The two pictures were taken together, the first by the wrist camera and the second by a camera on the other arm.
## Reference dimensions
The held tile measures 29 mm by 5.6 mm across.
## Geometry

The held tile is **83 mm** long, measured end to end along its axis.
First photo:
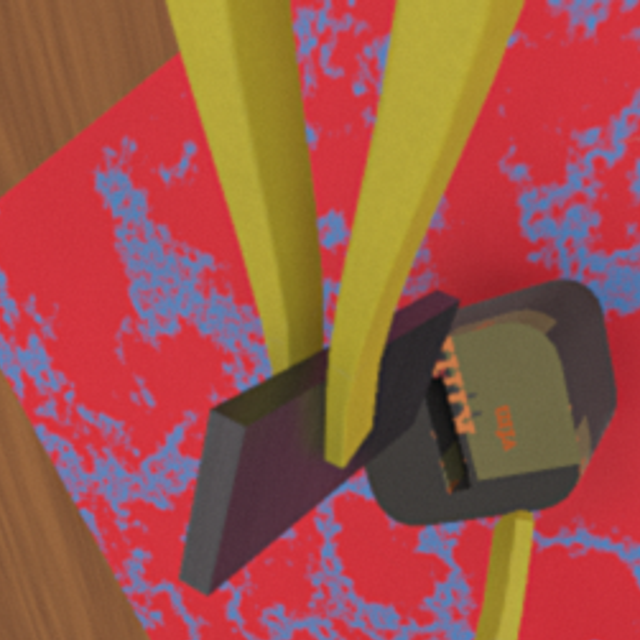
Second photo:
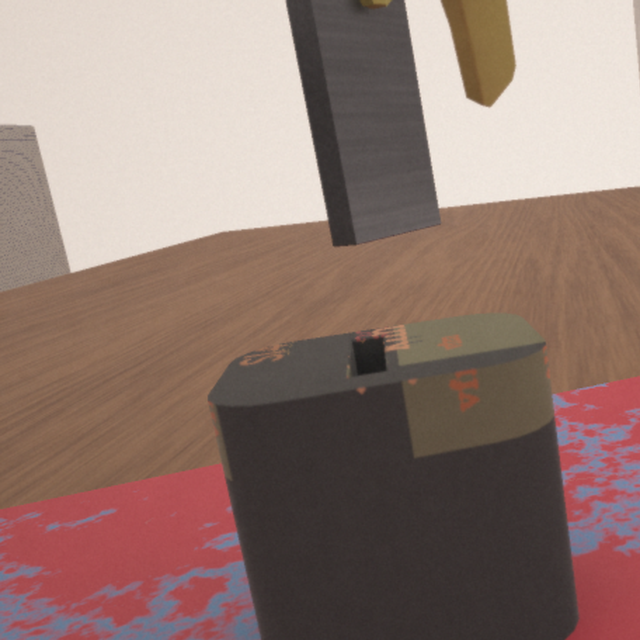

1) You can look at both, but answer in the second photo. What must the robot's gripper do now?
Turn the held tile 37° anticlockwise, as seen from its tail end. Shift the held tile 8 mm to the left and 22 mm nearer to the camera. Then guide it straight in.
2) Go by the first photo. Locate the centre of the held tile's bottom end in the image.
(425, 360)
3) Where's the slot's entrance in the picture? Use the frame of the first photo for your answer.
(446, 436)
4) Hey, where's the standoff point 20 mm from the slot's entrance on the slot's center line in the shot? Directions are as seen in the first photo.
(418, 465)
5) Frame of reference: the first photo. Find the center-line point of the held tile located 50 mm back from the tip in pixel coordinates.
(317, 435)
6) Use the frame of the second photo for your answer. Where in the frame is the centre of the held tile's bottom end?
(391, 235)
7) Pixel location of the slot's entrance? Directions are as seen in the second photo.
(367, 354)
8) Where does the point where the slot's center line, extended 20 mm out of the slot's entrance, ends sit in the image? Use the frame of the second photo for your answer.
(348, 244)
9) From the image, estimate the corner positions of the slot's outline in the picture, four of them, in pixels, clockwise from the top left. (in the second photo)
(351, 340), (383, 335), (386, 370), (348, 377)
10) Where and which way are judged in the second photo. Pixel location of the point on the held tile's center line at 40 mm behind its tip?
(354, 27)
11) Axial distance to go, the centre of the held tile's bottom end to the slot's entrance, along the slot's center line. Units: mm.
19 mm
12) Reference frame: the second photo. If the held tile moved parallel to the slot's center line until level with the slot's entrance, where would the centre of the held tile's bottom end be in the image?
(405, 324)
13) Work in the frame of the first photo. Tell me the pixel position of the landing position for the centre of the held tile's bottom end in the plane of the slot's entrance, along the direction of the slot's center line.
(452, 339)
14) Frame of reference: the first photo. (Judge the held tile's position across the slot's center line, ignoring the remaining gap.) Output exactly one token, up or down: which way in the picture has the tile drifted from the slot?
up
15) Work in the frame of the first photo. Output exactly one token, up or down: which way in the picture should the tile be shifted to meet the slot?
down
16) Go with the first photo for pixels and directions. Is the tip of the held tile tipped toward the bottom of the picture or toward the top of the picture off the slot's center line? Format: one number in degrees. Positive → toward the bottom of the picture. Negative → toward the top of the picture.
0
